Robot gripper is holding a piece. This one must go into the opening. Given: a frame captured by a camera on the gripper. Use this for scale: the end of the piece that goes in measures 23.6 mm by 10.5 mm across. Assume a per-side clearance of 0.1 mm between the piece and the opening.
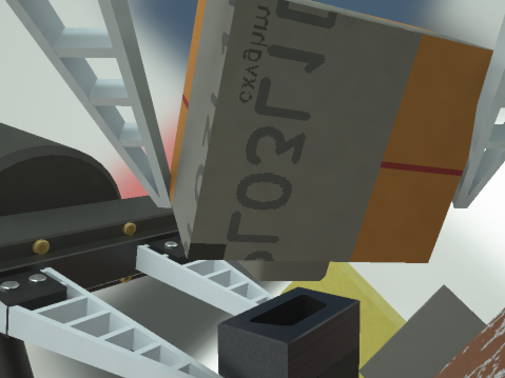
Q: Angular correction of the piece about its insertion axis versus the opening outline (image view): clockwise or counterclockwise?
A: counterclockwise

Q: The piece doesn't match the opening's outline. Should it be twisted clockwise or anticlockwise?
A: anticlockwise

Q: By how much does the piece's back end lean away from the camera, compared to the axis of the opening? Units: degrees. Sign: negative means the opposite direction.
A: -15

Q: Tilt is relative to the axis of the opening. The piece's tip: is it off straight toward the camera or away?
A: Away, by 15°.

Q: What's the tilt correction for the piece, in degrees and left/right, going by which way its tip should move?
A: 13° right

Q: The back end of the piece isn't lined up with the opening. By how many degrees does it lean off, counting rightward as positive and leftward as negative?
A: +13°

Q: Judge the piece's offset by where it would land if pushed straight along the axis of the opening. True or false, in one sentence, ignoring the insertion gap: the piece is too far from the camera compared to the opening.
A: False, it is not too far from the camera.

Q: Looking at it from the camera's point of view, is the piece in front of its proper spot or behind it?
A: front
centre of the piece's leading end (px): [284, 268]
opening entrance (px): [293, 310]
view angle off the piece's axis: 59°
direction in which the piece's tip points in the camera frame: [-0.24, 0.91, 0.35]

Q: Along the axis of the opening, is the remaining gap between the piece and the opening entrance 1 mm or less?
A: no
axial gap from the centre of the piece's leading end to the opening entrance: 13 mm
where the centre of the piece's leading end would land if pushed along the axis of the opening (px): [284, 321]
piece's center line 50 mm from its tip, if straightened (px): [284, 57]
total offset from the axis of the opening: 8 mm
